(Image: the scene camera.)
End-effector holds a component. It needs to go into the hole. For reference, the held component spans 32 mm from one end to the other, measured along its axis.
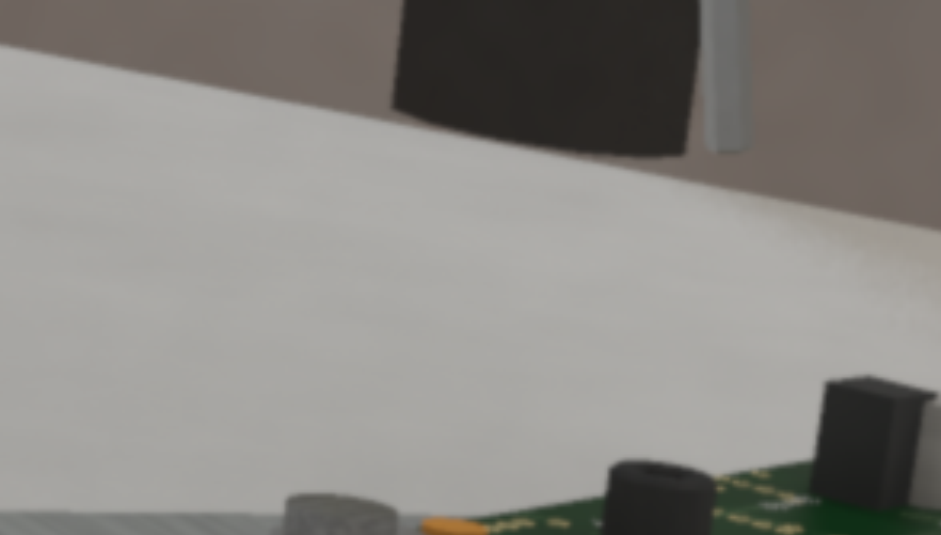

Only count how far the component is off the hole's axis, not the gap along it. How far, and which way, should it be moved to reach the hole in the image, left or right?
1 mm left

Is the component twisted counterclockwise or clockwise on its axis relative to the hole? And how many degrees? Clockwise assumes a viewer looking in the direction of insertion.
Hard to tell from this view: somewhere between 20 degrees clockwise and 11 degrees counterclockwise. A closer look or another angle would help.

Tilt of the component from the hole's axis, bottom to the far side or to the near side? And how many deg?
far side, 4 degrees

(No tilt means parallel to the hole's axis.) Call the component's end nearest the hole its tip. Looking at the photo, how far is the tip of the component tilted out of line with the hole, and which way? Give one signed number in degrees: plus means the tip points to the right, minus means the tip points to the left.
10°

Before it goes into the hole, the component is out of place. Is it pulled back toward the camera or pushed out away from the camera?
Pushed out

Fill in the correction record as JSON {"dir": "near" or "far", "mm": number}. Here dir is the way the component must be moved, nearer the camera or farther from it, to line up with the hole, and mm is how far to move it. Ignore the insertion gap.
{"dir": "near", "mm": 2}
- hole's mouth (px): (664, 471)
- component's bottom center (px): (729, 149)
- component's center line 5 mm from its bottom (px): (727, 72)
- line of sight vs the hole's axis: 79 degrees
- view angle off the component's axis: 81 degrees
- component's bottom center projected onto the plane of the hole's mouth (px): (684, 467)
